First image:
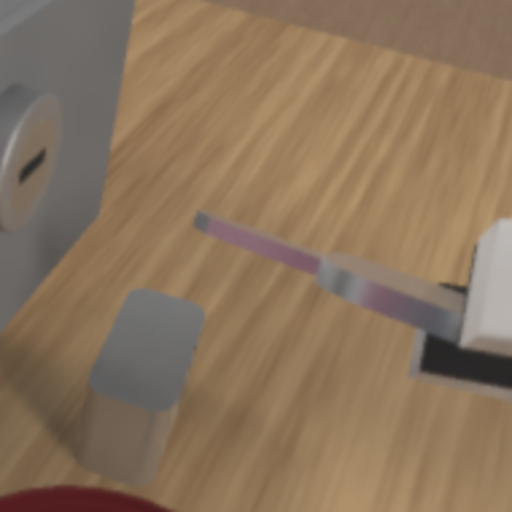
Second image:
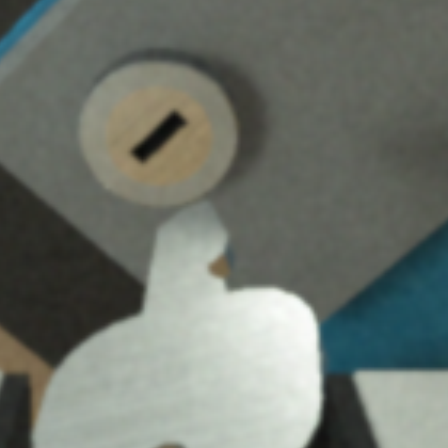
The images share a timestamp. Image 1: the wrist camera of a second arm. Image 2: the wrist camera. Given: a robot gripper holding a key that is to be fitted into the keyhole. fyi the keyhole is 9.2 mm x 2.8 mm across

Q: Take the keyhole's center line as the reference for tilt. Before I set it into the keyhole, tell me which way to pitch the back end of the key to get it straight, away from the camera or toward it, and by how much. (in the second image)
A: Toward the camera by 3°
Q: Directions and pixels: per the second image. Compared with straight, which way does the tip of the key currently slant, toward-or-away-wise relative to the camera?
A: Toward the camera
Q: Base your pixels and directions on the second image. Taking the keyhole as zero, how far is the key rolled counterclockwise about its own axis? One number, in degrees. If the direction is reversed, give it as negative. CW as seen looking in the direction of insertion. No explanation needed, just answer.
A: -26
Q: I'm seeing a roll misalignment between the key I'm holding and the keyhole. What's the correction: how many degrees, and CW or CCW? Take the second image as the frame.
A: 26° CCW
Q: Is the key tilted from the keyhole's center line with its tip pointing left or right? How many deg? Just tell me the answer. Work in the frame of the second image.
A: right, 3°
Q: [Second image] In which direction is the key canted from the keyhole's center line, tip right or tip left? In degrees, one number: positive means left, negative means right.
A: -3
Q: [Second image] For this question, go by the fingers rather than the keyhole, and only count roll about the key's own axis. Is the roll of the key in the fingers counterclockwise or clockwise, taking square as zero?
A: counterclockwise
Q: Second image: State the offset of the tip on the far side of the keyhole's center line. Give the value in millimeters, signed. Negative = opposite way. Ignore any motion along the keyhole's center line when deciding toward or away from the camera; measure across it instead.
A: -2.0
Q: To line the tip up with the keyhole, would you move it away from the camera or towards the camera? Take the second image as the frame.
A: away
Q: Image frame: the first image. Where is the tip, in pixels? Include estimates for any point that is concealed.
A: (197, 217)
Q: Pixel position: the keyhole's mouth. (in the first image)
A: (32, 165)
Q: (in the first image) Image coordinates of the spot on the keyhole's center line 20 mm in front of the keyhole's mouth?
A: (152, 205)
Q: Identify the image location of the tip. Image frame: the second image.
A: (201, 213)
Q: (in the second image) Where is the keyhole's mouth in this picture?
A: (158, 137)
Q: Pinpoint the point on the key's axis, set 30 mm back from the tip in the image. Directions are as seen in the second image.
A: (181, 390)
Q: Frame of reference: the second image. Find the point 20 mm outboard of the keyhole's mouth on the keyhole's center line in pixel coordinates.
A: (152, 202)
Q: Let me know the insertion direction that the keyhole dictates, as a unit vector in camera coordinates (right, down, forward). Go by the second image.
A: [0.02, -0.36, 0.93]
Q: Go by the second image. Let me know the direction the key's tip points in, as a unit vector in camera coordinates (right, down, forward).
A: [0.08, -0.41, 0.91]
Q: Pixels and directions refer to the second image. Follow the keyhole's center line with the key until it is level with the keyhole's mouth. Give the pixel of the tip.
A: (200, 125)
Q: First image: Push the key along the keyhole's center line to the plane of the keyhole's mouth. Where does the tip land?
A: (45, 167)
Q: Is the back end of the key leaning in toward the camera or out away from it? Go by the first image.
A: toward
